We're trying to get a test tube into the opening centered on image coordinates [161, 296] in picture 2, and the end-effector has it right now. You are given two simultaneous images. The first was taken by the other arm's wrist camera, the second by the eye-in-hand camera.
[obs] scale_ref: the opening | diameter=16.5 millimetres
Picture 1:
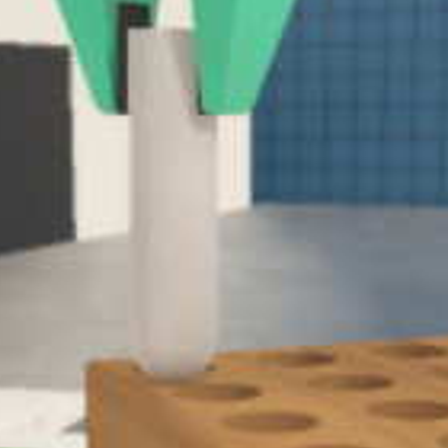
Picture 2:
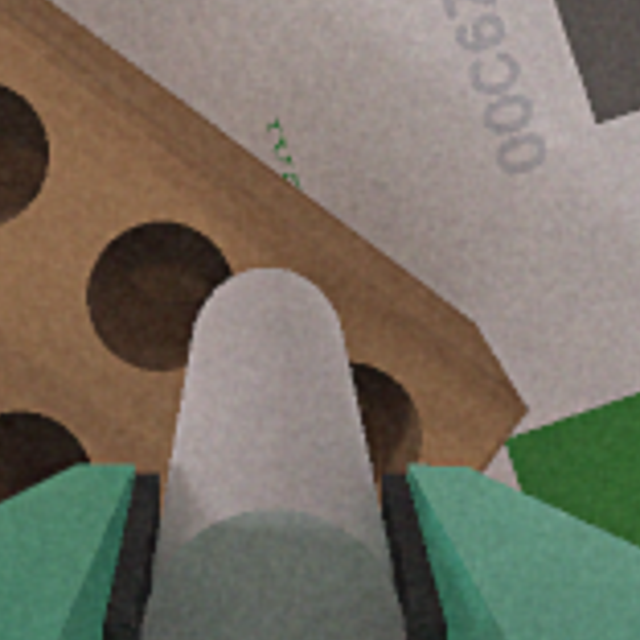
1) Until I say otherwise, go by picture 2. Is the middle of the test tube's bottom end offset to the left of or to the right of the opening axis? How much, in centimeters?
1.2 cm right

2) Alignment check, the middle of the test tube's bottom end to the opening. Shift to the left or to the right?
left

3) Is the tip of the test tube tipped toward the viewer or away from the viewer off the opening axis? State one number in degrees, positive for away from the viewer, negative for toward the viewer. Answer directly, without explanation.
-1

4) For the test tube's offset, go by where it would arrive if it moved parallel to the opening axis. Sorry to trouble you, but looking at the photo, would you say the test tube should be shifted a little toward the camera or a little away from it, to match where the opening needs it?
toward

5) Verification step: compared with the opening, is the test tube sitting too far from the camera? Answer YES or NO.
YES
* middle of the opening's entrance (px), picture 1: (217, 392)
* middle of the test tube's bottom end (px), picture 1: (174, 382)
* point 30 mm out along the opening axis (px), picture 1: (216, 224)
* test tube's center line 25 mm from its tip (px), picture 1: (173, 246)
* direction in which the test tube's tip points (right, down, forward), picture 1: [0.00, 0.97, 0.23]
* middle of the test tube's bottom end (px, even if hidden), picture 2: (267, 324)
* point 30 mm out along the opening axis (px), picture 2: (134, 389)
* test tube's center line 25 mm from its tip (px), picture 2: (268, 407)
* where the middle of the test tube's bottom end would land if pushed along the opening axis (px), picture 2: (267, 323)
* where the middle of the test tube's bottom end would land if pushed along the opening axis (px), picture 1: (174, 382)

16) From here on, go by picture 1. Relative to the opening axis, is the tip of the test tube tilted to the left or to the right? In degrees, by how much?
1 deg left
